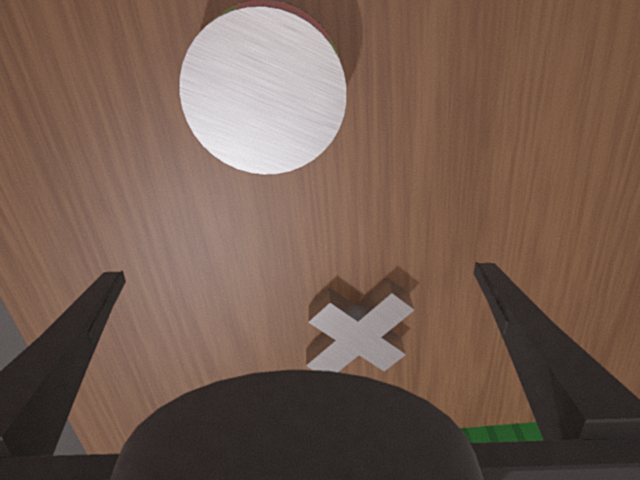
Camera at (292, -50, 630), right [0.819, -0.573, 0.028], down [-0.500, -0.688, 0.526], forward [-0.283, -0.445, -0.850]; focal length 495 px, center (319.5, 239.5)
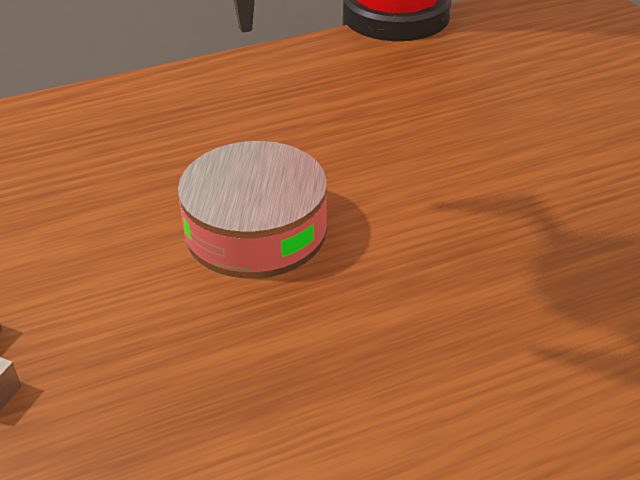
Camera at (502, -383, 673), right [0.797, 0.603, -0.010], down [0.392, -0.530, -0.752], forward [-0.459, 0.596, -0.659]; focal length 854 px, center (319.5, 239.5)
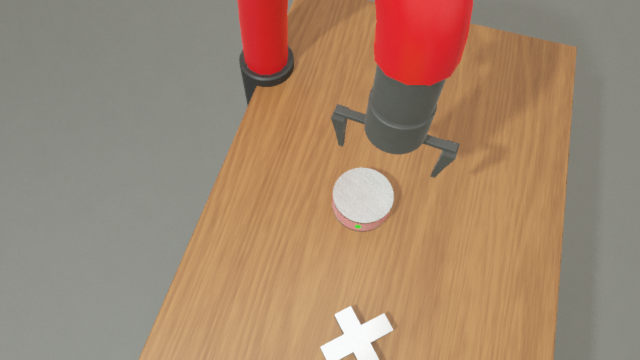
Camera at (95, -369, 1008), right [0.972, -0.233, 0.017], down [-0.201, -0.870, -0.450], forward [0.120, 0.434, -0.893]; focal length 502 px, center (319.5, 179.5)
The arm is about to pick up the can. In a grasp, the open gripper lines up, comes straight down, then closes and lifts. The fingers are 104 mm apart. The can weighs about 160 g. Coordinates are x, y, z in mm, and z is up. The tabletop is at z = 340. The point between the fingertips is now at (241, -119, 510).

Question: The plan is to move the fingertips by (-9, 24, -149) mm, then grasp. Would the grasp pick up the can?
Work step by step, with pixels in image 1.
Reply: Open fingertips: (165, 91) and (359, 88)
Their height above the table: 21 mm
Way in: clear.
The fingers overlap it by 14 mm from their tips.
Width at the pads: 84 mm
Once gripped, the pads press on it head-on.
Weight: about 160 g
Center of mass: (266, 88), 1 mm horizontally from the middle of where it's gripped
The pads can hold that.
Answer: Yes.
